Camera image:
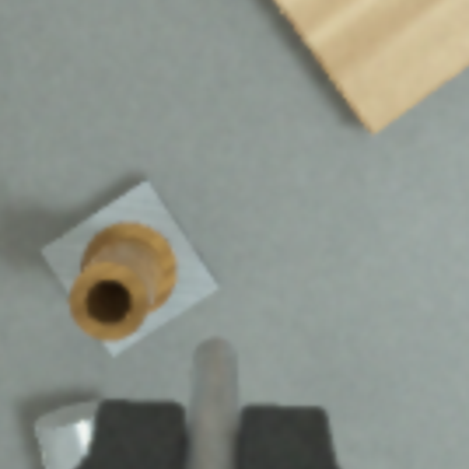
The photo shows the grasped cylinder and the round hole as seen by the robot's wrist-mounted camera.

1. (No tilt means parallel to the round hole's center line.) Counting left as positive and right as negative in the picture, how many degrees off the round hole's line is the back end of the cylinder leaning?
-2°

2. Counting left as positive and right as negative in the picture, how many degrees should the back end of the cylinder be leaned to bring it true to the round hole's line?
2°

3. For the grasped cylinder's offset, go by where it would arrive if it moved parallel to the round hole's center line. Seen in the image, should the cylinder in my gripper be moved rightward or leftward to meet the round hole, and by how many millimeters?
Leftward, 15 mm

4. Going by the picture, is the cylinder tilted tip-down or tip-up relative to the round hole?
tip-up

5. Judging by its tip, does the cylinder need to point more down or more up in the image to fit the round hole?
down

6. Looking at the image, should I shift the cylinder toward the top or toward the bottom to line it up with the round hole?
Shift it toward the top of the image.
